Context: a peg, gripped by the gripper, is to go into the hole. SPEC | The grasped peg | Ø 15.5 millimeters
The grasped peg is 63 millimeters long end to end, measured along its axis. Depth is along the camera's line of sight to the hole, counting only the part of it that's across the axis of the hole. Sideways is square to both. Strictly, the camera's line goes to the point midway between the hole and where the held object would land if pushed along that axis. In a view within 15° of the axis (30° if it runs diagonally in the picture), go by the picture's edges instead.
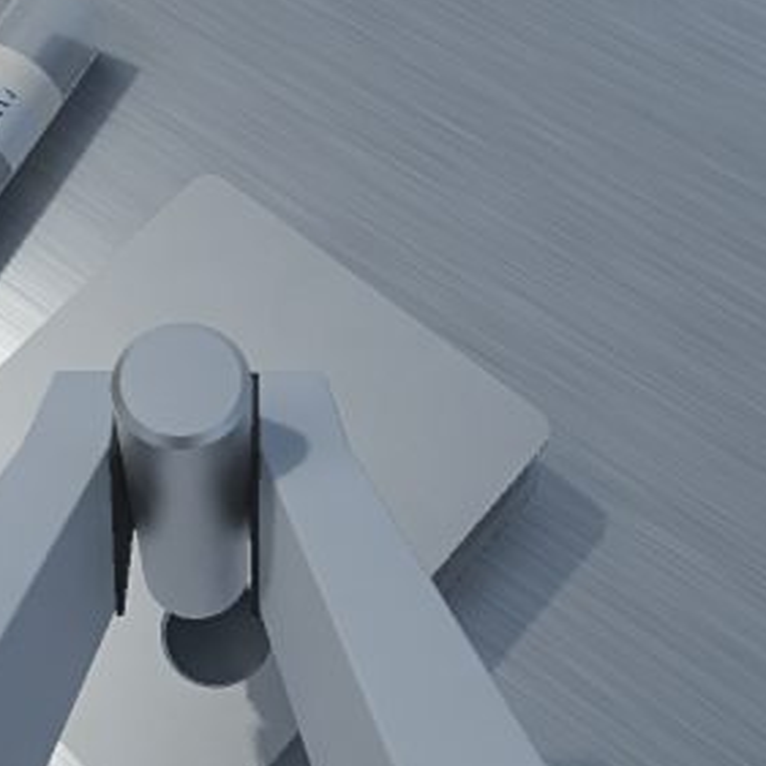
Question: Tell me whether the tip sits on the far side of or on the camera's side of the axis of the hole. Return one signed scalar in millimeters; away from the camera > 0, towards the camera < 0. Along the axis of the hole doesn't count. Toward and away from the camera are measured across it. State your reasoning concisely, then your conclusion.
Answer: Tip at [196, 568], hole at [217, 629]
Gap along the axis ≈ 25.4 mm
Pushed straight in, it lands at [215, 616]
Its miss has a component of 13.3 px away from the camera
Scale that way ≈ 6.11 px/mm
Offset = 13.3 / 6.11 = 2.2 mm
Final answer: 2.2
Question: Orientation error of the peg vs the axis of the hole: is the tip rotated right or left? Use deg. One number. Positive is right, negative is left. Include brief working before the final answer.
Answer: Tip at [196, 568]
50 mm back along its center line: [184, 427]
If it were straight, that would be at [144, 438]
The difference has a component of 41.3 px right
At about 8.62 px/mm, that's 41.3 / 8.62 = 4.8 mm
Its upper end leans asin(4.8 / 50) = 6° that way, so its tip points left
Final answer: -6
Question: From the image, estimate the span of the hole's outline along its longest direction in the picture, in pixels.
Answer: 107 px
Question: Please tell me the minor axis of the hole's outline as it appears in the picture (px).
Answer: 103 px
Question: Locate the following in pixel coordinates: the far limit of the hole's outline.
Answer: [198, 582]
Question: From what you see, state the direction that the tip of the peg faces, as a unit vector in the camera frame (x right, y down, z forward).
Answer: [0.00, 0.51, 0.86]
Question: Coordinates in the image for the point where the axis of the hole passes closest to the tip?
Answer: [198, 583]
